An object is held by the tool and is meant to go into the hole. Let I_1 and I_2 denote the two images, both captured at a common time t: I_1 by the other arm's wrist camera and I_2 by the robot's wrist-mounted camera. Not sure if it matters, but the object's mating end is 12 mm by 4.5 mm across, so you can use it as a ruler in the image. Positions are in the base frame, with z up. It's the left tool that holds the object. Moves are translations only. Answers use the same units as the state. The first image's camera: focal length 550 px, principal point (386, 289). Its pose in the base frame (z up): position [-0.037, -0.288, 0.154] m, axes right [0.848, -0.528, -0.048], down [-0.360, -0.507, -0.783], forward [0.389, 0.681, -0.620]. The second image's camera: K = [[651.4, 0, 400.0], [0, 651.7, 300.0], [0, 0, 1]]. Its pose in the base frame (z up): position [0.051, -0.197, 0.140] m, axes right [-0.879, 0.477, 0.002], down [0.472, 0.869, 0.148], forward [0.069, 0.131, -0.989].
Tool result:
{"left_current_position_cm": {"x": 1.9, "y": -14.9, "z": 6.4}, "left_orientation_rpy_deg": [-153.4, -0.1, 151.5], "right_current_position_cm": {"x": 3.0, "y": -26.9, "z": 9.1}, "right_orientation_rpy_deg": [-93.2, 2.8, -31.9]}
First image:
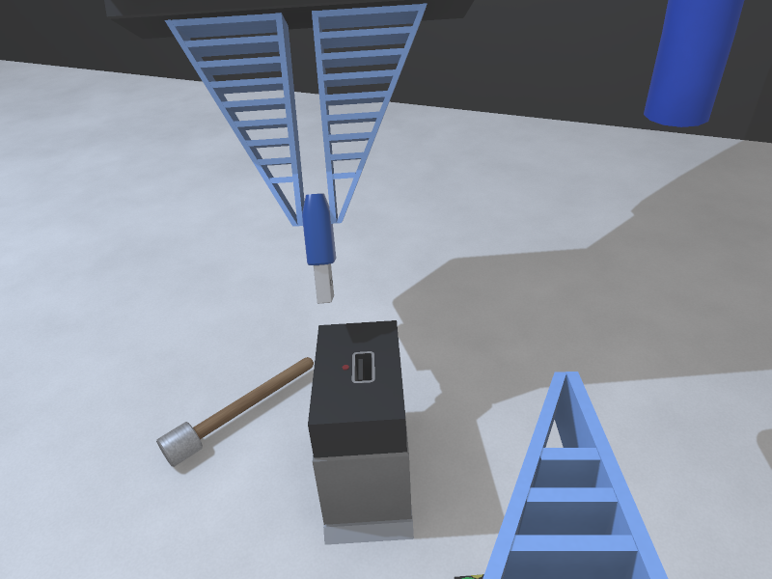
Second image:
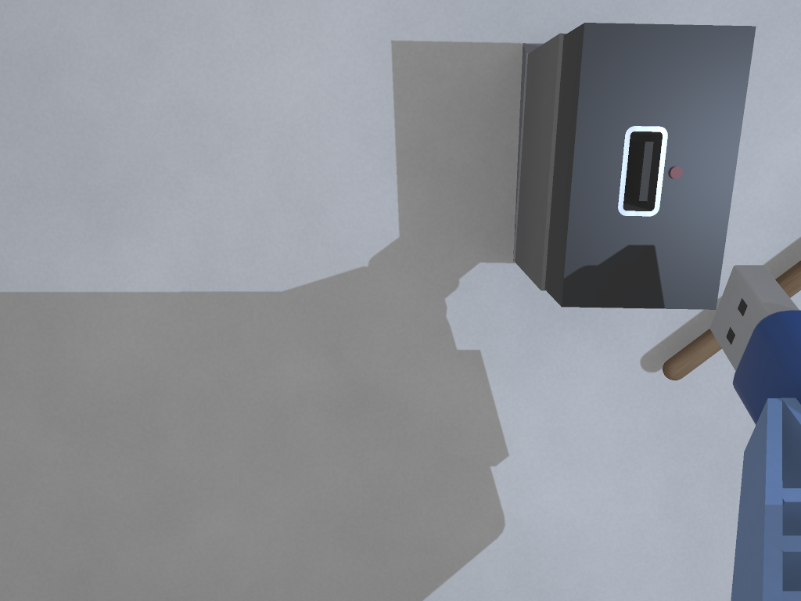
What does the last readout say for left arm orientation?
[-153.4, -0.1, 151.5]
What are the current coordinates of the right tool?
{"x": 3.0, "y": -26.9, "z": 9.1}
